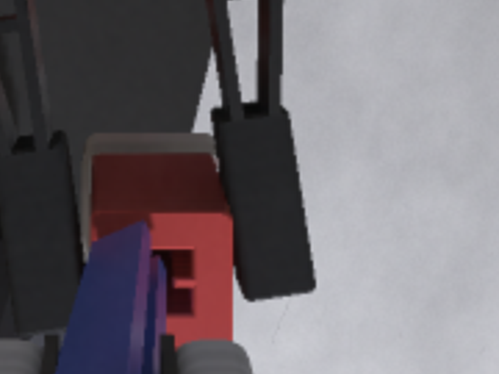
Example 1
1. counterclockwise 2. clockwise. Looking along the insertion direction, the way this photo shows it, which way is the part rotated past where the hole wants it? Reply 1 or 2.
1
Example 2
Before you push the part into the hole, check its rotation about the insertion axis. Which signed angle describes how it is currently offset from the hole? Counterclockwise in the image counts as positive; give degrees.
+23.6°
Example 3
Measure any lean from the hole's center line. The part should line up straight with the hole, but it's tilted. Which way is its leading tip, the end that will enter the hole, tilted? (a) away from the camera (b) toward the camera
a
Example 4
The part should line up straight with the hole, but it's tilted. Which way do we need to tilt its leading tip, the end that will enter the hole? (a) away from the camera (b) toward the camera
b
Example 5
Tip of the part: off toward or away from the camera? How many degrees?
Away, 6.4°
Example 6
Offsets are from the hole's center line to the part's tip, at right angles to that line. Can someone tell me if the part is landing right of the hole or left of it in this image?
It's landing left of it.
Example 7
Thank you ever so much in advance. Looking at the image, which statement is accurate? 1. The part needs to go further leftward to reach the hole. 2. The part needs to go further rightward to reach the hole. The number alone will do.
2
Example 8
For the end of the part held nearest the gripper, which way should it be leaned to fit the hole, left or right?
right
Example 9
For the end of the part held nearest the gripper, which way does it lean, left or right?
left
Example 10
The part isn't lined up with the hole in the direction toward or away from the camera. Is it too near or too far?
Too near
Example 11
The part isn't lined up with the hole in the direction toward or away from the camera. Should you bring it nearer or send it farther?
Farther
